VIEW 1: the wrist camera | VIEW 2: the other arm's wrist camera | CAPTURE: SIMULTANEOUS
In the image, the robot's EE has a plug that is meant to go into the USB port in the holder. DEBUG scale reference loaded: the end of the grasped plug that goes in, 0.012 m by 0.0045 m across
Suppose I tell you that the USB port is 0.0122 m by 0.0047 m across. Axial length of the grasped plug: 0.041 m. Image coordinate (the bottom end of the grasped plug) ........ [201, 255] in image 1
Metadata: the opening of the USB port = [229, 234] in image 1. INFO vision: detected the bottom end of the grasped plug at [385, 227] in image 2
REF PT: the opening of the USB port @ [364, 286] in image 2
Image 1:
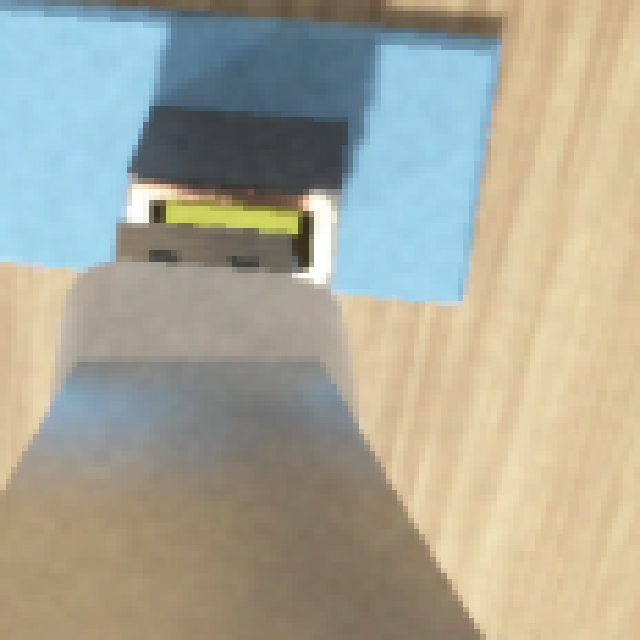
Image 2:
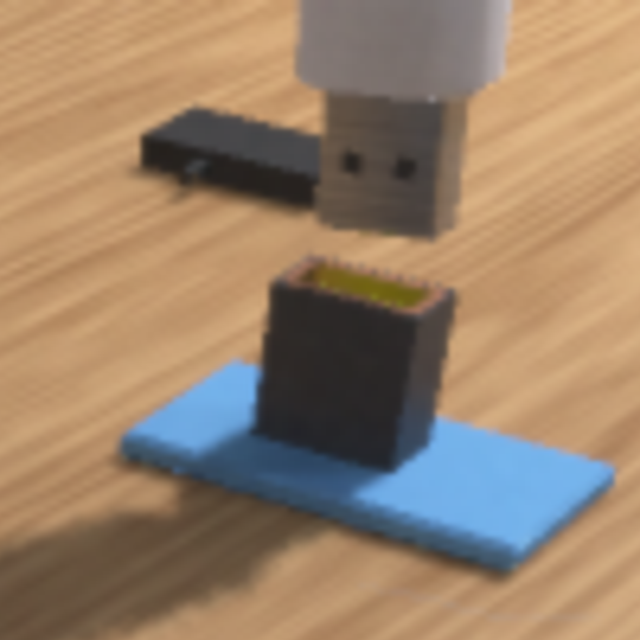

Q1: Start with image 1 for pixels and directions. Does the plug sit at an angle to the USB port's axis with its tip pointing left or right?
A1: Left

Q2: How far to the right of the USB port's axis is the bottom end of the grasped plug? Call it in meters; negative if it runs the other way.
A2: -0.0016

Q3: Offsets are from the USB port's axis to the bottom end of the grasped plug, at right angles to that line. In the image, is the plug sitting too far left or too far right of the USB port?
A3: Left

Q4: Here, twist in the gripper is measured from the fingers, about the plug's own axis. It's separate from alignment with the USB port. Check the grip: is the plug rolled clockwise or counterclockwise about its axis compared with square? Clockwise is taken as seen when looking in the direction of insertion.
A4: Clockwise
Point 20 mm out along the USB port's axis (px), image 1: [201, 361]
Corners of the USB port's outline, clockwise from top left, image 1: [146, 195], [318, 210], [312, 273], [143, 257]
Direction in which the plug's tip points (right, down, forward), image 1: [0.00, -0.57, 0.82]
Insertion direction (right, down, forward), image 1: [0.10, -0.55, 0.83]
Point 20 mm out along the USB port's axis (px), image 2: [402, 48]
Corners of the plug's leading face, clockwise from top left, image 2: [314, 227], [340, 212], [458, 228], [432, 243]
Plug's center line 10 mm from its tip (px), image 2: [395, 105]
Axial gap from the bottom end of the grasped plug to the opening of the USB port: 0.0057 m
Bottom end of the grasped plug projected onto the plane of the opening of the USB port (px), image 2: [375, 292]
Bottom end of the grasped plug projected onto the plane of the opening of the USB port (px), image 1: [209, 223]
